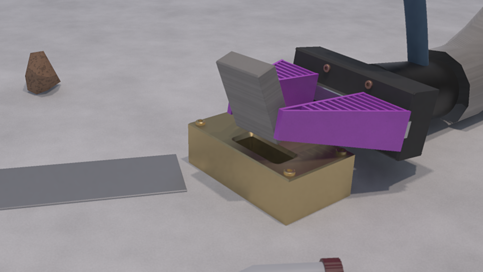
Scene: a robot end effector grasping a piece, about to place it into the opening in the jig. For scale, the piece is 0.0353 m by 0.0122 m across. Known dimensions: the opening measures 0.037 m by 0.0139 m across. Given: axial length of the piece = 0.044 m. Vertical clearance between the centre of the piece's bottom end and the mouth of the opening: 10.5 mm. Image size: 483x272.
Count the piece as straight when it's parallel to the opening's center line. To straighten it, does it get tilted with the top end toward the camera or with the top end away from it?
Top away
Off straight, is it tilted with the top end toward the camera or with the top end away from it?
Top toward
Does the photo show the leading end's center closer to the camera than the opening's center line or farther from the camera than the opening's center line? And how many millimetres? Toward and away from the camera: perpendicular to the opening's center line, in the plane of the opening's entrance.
0 mm
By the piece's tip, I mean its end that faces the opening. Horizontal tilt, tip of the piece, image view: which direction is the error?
Right
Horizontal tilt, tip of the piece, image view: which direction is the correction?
Left
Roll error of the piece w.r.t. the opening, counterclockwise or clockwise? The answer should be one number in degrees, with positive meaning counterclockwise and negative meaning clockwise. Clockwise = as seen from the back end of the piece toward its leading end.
0
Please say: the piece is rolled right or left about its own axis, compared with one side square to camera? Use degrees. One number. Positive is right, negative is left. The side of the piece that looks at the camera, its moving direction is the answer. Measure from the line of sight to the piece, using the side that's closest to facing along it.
33
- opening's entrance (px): (264, 147)
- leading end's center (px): (264, 129)
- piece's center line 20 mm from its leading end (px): (255, 100)
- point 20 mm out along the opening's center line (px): (265, 114)
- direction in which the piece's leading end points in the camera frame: [0.26, 0.79, 0.56]
